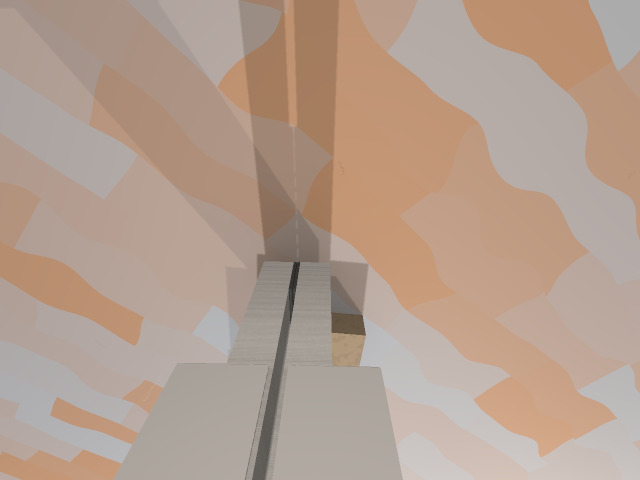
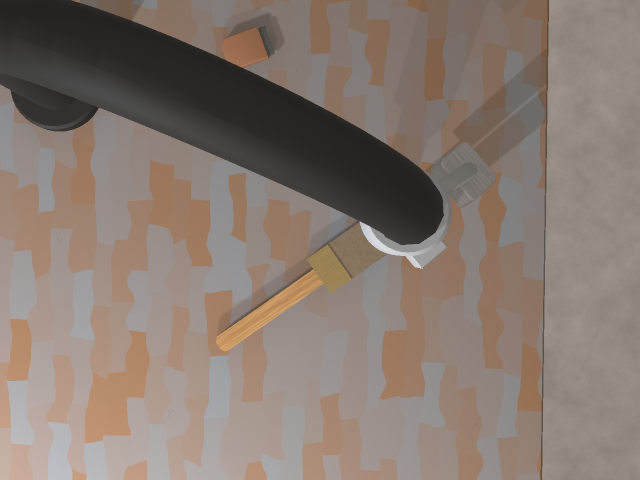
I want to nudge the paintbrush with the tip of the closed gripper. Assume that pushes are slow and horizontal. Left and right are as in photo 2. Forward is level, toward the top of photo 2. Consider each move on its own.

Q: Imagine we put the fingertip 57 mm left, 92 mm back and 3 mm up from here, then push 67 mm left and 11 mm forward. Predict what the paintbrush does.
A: It slides, and turns clockwise by about 20° (seen from above).

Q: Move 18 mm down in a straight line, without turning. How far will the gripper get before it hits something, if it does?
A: About 4 mm

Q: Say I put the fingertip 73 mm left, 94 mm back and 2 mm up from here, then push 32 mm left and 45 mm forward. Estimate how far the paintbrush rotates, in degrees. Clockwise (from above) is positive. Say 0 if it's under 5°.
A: 31
